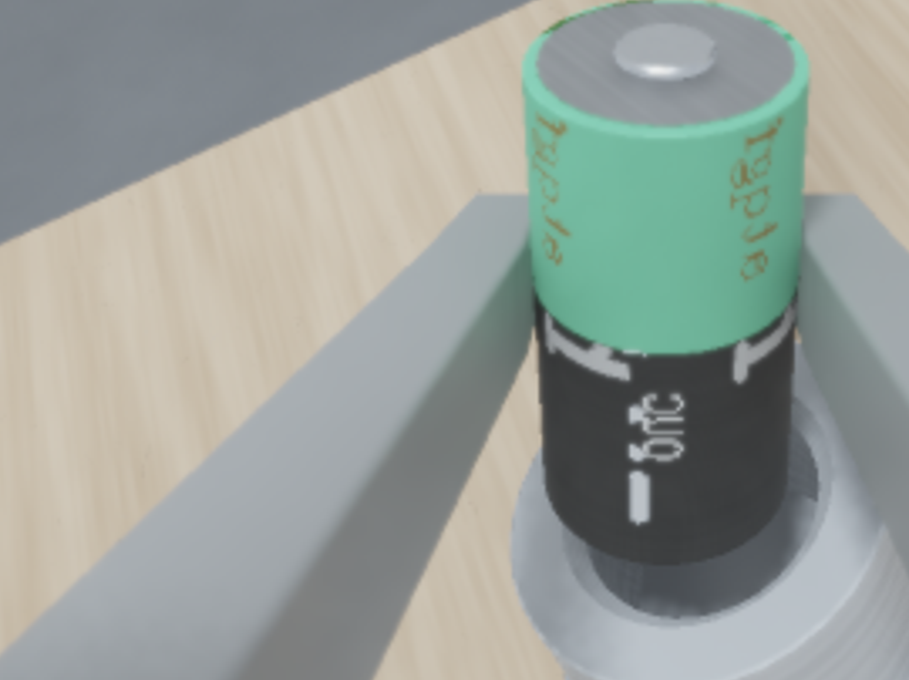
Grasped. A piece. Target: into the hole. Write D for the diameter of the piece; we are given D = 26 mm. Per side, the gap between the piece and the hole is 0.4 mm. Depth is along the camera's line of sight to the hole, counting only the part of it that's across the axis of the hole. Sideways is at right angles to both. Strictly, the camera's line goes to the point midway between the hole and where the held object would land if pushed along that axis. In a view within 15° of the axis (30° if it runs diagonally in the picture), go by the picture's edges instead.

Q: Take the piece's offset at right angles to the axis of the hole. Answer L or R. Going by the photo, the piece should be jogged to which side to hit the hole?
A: R
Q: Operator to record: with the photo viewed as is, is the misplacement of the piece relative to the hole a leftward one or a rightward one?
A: Leftward
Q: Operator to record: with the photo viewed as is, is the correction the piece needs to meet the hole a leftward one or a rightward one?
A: Rightward
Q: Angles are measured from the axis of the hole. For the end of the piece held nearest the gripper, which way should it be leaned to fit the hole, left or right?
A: left
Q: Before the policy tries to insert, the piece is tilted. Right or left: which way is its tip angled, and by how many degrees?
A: Left, 21 degrees
